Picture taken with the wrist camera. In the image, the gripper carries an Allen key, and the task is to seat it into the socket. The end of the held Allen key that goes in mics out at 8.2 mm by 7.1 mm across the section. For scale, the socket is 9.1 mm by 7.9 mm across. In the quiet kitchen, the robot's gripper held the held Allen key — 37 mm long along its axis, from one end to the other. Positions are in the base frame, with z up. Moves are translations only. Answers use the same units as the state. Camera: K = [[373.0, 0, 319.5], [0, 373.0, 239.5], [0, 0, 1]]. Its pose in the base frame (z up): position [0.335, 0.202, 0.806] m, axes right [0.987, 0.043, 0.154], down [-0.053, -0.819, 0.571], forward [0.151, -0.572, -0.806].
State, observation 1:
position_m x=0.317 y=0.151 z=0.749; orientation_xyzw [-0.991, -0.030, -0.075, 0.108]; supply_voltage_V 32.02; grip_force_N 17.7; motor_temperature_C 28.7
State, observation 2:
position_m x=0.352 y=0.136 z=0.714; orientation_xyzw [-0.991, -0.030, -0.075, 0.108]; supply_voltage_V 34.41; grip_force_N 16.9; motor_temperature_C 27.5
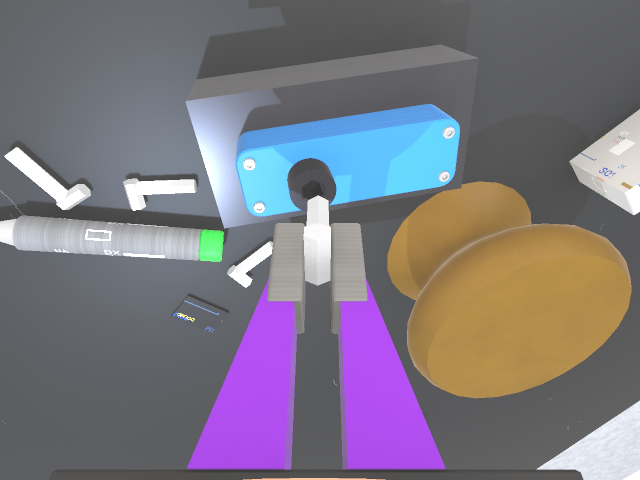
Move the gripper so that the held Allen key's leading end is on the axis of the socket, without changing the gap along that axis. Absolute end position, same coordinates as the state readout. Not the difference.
x=0.352 y=0.134 z=0.714
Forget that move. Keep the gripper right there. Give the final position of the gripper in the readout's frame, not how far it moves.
x=0.352 y=0.136 z=0.714
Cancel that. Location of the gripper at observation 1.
x=0.317 y=0.151 z=0.749
